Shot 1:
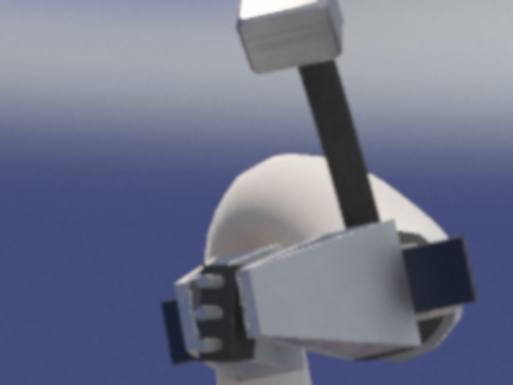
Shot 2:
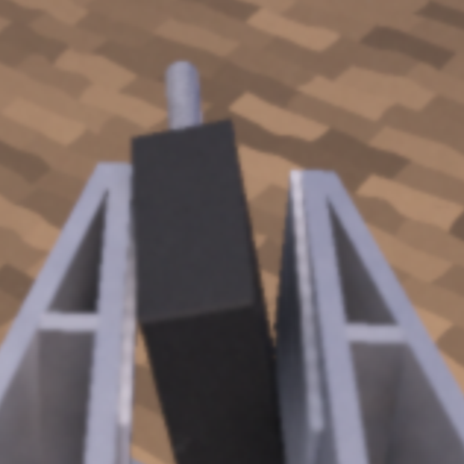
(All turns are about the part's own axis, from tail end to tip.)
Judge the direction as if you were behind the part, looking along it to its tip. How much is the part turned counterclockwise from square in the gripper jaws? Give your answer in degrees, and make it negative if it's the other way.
13

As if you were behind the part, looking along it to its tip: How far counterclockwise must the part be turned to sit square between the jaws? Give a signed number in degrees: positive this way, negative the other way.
-13

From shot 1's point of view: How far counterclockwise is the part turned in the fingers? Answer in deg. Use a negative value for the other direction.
-13
